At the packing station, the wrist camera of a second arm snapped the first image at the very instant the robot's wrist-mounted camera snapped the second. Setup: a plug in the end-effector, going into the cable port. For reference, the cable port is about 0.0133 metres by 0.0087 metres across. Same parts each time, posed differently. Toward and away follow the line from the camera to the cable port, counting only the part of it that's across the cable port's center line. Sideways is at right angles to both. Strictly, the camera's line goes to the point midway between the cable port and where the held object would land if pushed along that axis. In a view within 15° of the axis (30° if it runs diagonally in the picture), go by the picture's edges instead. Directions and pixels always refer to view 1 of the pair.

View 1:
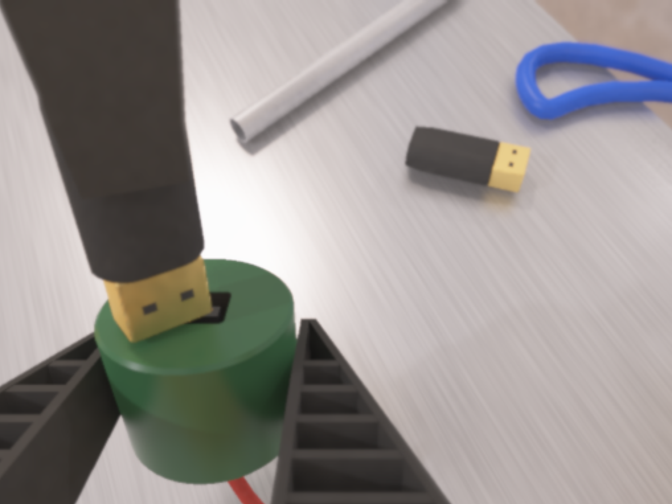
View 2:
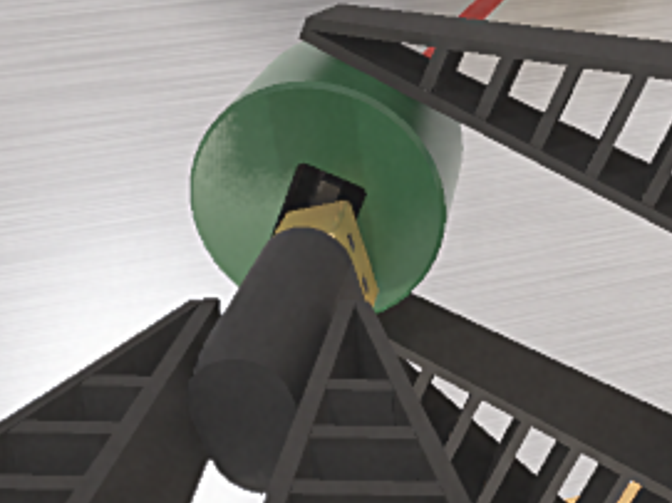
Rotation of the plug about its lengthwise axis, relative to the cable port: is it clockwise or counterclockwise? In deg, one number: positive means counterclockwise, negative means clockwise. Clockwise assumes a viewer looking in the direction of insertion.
37
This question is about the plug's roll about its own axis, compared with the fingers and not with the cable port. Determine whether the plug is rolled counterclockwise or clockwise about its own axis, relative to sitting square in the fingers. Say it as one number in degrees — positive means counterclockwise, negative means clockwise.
14
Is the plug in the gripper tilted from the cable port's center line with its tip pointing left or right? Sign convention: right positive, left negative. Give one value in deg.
0
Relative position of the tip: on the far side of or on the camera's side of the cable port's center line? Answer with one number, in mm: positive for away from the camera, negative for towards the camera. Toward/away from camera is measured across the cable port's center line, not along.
-2.3
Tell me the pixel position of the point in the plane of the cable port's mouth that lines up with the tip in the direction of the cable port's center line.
(164, 319)
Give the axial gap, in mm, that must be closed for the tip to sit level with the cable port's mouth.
0.9 mm

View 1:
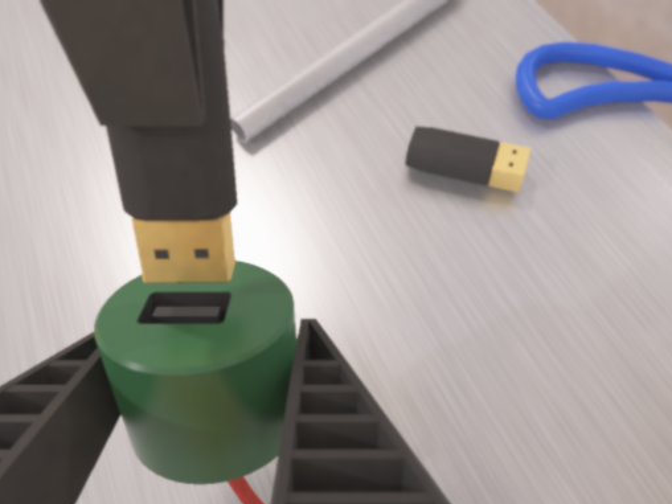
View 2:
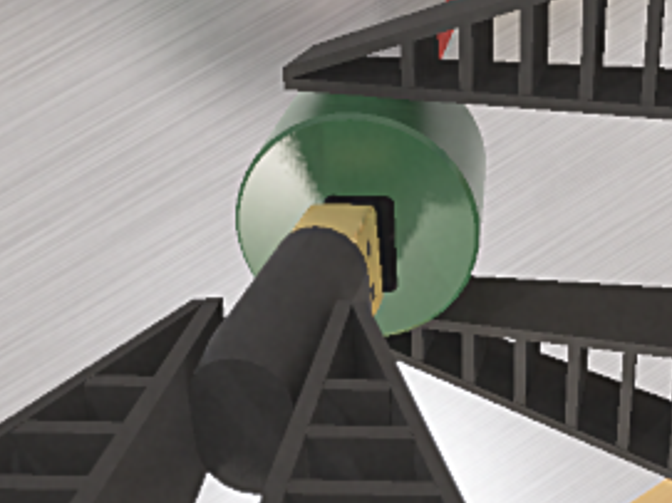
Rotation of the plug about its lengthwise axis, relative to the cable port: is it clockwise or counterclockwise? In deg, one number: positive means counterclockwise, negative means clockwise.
2
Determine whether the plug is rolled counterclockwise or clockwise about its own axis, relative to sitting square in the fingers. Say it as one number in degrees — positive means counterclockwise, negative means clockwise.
2
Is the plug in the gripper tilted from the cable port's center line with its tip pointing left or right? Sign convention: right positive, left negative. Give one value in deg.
-2
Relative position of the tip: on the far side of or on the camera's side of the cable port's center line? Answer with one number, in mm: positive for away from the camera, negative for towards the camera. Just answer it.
0.3
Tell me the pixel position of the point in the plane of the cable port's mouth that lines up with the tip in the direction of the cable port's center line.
(197, 304)
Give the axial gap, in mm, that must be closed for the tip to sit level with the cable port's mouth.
6.1 mm

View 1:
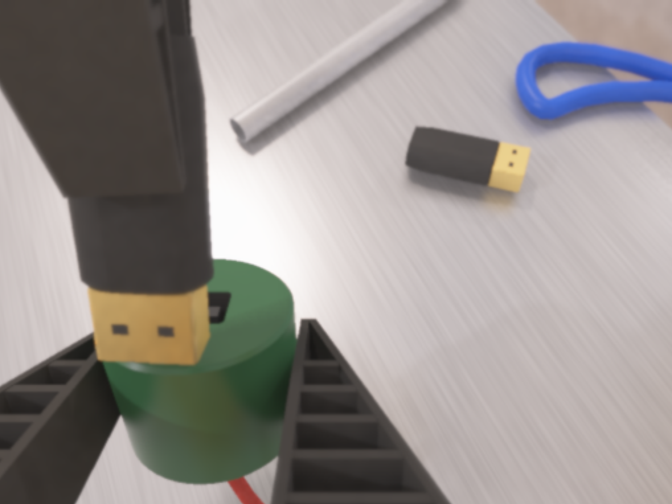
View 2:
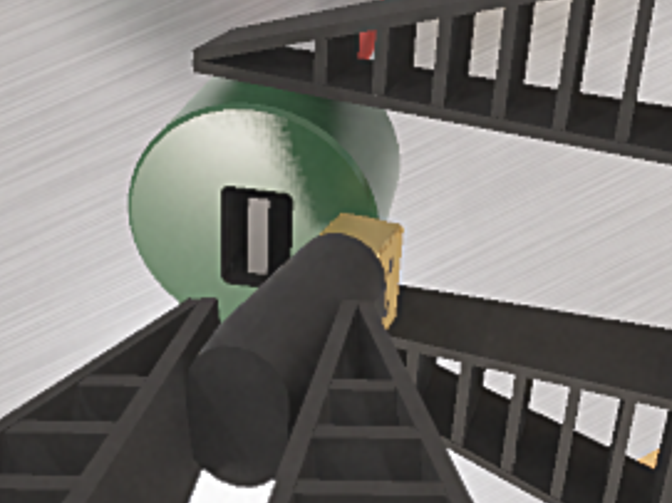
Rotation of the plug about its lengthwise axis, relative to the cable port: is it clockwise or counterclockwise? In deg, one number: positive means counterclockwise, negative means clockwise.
0
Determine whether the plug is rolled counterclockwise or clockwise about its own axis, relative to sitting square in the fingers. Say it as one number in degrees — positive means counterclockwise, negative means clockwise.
-7
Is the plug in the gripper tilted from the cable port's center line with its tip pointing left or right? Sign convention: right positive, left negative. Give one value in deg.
-7
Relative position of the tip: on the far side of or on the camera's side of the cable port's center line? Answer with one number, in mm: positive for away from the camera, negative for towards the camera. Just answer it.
-13.1
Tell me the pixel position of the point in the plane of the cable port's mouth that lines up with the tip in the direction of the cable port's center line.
(161, 367)
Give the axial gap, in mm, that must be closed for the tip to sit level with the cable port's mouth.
3.5 mm

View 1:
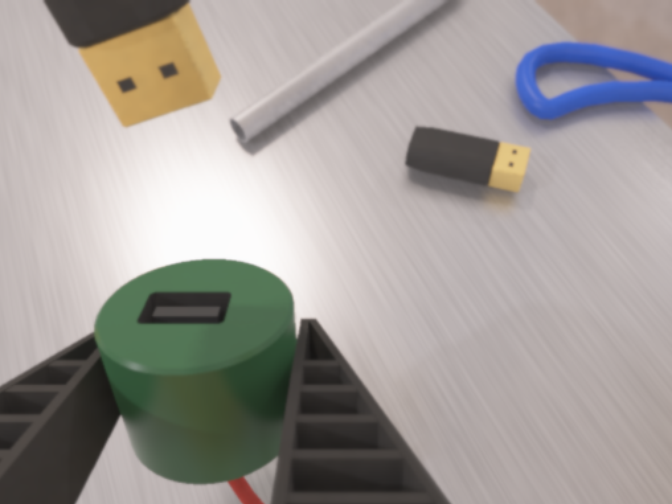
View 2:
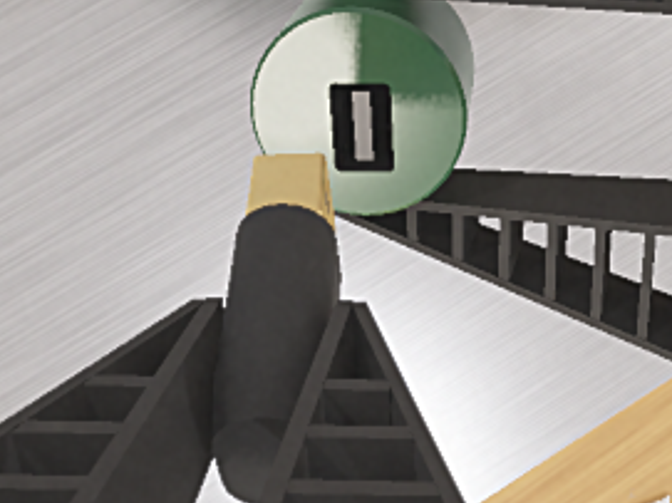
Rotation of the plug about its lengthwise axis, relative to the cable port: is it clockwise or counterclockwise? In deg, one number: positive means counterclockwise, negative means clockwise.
0
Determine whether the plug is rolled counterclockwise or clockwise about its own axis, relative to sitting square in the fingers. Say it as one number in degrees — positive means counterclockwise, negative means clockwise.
-1
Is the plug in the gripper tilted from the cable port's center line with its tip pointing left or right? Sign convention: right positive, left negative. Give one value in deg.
18
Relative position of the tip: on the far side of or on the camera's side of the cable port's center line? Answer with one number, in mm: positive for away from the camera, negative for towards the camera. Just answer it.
2.3
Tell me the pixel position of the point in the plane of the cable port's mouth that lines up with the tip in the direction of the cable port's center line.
(207, 295)
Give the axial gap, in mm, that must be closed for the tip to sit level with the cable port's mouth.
30.1 mm
